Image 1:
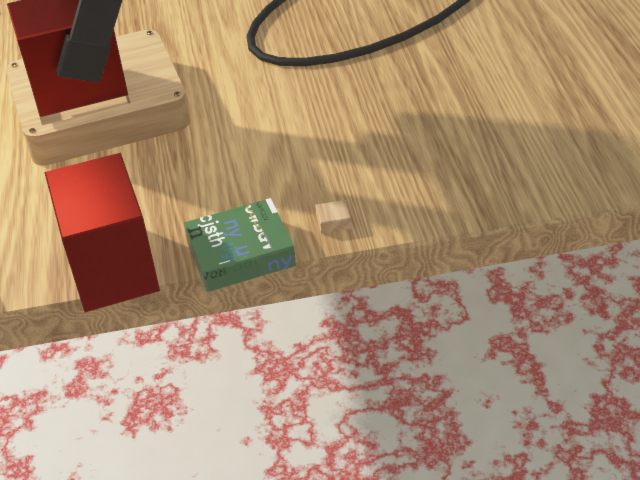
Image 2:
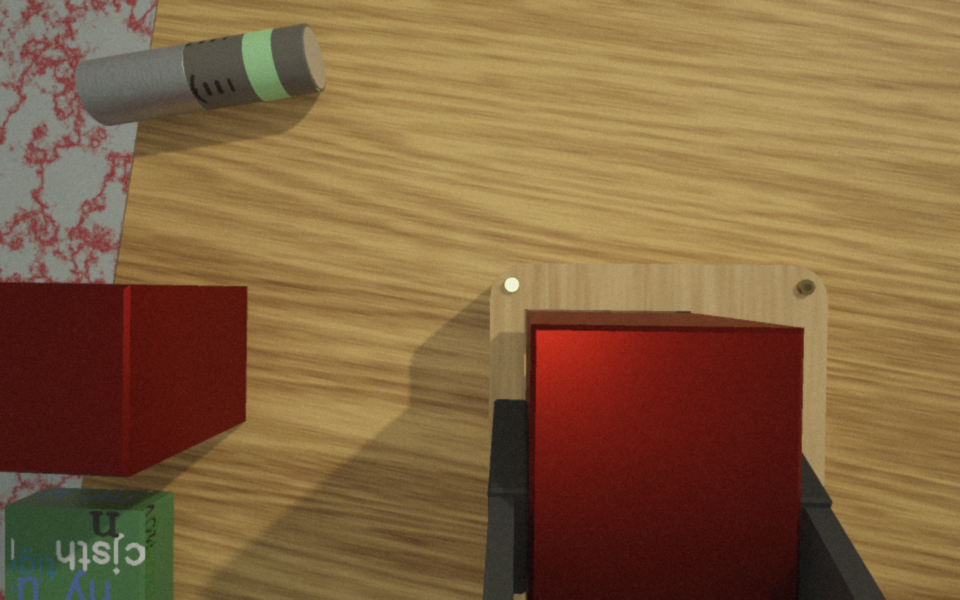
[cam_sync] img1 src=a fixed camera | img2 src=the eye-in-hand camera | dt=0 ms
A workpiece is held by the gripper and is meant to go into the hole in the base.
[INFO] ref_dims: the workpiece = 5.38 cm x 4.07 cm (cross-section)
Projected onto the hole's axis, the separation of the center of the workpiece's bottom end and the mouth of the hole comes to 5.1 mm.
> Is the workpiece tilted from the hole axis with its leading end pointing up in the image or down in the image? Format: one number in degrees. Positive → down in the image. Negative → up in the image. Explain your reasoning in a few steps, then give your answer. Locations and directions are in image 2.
Leading end at [608, 422]
50 mm back along its center line: [655, 491]
If it were straight, that would be at [655, 491]
The difference has a component of 0.0 px down in the image
At about 6.18 px/mm, that's 0.0 / 6.18 = 0.0 mm
Its back end leans asin(0.0 / 50) = 0° that way
Final answer: 0
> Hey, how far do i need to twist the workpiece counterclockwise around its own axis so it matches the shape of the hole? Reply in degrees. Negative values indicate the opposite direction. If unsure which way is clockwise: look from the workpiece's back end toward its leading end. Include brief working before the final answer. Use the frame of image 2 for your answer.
Across its leading end, its midline runs from [528, 420] to [690, 424]
Matched to the hole, that would run from [528, 420] to [690, 424]
So it's rolled about 0°
Final answer: 0
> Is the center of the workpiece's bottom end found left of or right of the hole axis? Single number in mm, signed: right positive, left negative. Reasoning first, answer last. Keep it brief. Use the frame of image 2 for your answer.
Leading end at [608, 422], hole at [605, 417]
Gap along the axis ≈ 5.1 mm
Pushed straight in, it lands at [605, 417]
Its miss has a component of 0.4 px right
Scale that way ≈ 4.0 px/mm
Offset = 0.4 / 4.0 = 0.1 mm
Final answer: +0.1
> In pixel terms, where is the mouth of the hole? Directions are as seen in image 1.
[80, 94]
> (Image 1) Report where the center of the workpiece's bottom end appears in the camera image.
[78, 88]
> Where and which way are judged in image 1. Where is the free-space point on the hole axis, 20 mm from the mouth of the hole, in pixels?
[73, 68]
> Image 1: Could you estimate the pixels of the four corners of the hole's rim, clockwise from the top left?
[30, 87], [116, 66], [131, 103], [42, 125]
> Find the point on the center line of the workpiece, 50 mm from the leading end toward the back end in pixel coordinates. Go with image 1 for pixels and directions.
[60, 18]
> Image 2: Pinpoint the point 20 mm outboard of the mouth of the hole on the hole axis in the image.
[618, 437]
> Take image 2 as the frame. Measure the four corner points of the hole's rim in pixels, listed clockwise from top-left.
[524, 309], [690, 311], [687, 528], [522, 522]
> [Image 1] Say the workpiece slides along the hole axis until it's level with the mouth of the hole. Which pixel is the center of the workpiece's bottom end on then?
[80, 94]
